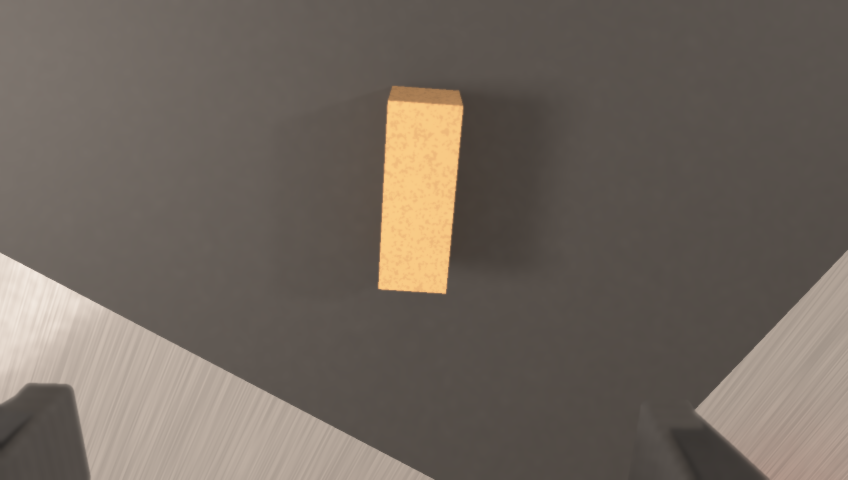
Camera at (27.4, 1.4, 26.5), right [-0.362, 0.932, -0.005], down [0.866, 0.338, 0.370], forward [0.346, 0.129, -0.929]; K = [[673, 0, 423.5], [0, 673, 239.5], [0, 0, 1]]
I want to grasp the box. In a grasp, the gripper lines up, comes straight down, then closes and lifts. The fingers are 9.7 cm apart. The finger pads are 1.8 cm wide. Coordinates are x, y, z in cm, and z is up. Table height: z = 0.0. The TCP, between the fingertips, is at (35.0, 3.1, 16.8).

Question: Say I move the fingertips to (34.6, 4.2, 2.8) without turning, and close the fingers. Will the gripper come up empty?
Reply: No.

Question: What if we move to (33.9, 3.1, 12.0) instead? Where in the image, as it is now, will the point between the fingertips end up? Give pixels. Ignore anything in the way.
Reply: (392, 276)

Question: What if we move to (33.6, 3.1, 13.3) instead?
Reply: (395, 287)

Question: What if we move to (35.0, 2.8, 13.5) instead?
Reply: (360, 342)
